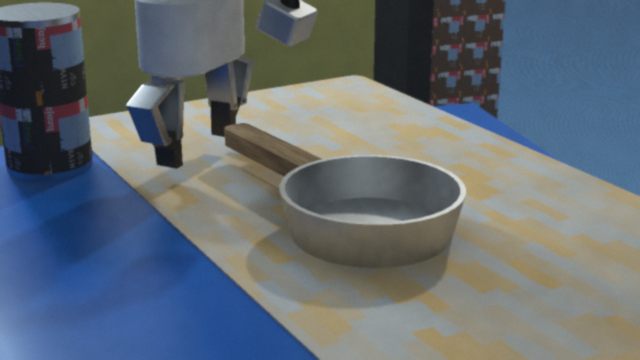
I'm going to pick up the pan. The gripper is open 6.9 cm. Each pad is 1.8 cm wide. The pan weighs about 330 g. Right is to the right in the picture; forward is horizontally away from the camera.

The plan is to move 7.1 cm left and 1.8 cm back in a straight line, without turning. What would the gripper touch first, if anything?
The can
